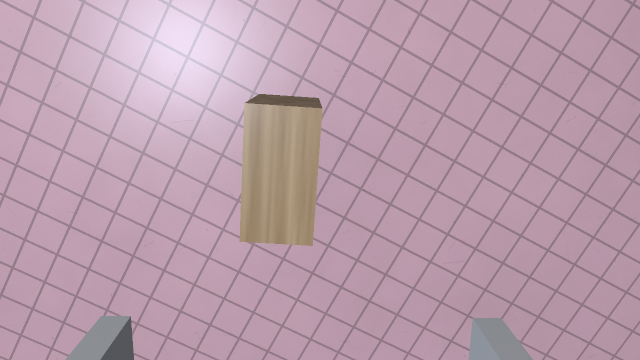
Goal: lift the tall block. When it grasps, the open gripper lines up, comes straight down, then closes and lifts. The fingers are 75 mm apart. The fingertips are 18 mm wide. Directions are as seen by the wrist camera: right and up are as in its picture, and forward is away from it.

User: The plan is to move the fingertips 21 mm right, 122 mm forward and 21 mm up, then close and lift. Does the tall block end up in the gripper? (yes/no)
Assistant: no

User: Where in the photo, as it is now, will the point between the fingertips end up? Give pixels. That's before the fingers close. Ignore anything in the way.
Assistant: [356, 217]

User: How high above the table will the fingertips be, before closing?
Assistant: 30 mm
